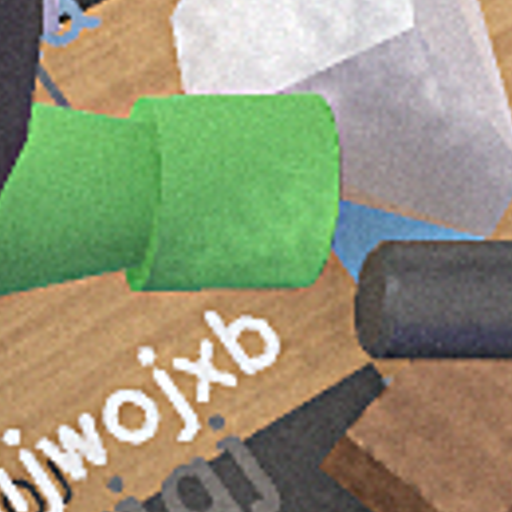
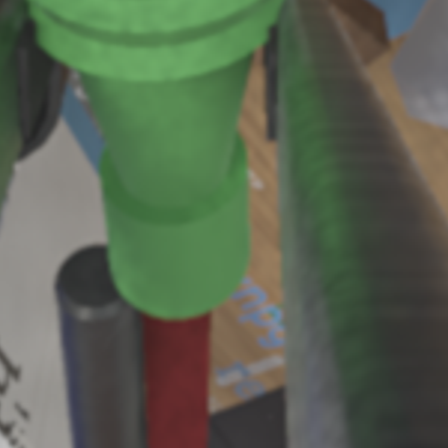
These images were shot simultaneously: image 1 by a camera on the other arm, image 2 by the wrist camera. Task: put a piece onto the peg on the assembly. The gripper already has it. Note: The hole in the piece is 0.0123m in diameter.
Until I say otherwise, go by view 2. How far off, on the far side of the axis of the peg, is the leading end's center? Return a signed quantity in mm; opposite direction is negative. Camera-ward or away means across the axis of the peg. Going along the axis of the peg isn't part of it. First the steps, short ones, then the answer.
View 2: leading end at (180, 253), peg at (97, 275)
View 1: leading end at (311, 192), peg at (369, 300)
Let g be the gap along the axis, d the offset away from view 2's camera, and s the offset to the right in view 2
s ≈ 11.0 mm
In view 2 it looks 1.0 mm out along the axis: 0.6 g + 0.8 d - 0.05 s = 1.0
In view 1 it looks 6.2 mm out along the axis: 0.95 g + 0.25 d + 0.16 s = 6.2
Solving: g = 5.2 mm, d = -2.0 mm
Final answer: -2.0
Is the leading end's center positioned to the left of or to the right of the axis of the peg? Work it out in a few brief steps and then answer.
Leading end at (180, 253), peg at (97, 275)
Gap along the axis ≈ 5.1 mm
Pushed straight on, it lands at (181, 279)
Its miss has a component of 83.9 px to the right
Scale that way ≈ 7.62 px/mm
Offset = 83.9 / 7.62 = 11.0 mm
Final answer: Right
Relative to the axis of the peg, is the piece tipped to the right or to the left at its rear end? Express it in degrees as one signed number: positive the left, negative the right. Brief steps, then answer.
Leading end at (180, 253)
30 mm back along its center line: (167, 82)
If it were straight, that would be at (177, 79)
The difference has a component of 9.6 px to the left
At about 8.6 px/mm, that's 9.6 / 8.6 = 1.1 mm
Its rear end leans asin(1.1 / 30) = 2° that way, so its leading end points to the right
Final answer: +2
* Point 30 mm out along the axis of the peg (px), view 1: (60, 299)
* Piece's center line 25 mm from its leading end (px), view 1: (57, 196)
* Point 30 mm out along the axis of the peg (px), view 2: (84, 107)
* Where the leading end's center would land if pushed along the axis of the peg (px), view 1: (363, 192)
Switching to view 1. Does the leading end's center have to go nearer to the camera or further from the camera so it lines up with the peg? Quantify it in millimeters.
Nearer, 4.7 mm
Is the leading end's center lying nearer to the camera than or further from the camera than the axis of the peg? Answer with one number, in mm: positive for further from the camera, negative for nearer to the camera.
+4.7
